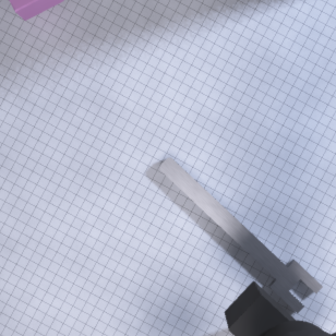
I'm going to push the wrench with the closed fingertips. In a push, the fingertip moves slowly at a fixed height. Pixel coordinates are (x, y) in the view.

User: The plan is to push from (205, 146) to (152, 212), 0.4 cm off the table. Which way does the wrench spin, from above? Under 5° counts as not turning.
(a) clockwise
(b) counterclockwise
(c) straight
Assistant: b
